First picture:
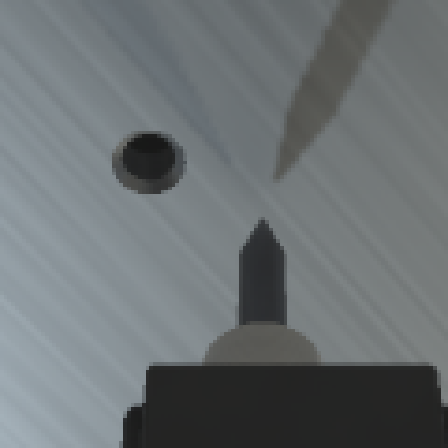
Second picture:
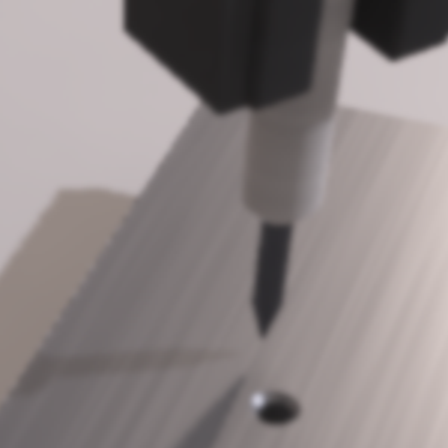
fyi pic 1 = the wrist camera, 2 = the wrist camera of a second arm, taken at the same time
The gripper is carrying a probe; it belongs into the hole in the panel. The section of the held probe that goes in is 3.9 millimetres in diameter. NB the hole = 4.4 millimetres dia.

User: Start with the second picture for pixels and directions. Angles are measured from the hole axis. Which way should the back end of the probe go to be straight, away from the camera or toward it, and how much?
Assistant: Away from the camera, 2 degrees.

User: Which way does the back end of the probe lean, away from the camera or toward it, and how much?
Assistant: Toward the camera, 2 degrees.

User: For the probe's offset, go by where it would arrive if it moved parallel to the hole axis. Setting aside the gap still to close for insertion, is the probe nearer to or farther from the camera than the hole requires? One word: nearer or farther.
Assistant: farther

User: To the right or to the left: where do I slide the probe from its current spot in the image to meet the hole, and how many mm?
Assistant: To the right, 2 mm

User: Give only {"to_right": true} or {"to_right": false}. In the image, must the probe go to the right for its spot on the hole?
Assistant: {"to_right": true}

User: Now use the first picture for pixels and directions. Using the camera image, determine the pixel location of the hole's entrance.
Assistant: [148, 162]

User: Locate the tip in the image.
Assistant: [262, 221]

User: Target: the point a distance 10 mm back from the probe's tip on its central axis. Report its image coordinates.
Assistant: [262, 287]

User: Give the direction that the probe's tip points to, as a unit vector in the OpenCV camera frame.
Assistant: [0.00, -0.64, 0.77]

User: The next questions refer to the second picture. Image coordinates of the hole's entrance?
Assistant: [275, 408]

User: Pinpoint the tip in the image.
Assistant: [262, 337]

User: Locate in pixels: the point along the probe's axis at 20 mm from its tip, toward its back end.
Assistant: [279, 208]

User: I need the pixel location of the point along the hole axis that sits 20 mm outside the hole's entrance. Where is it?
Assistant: [290, 275]

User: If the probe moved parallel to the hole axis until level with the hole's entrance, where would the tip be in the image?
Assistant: [261, 352]

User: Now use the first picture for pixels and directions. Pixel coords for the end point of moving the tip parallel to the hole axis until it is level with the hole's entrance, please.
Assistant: [261, 206]
